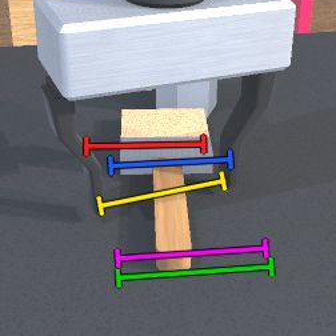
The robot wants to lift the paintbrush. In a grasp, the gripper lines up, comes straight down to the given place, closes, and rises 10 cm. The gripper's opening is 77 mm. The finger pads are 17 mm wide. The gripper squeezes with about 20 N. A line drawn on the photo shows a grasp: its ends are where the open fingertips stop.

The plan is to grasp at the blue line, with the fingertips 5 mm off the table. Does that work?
Yes
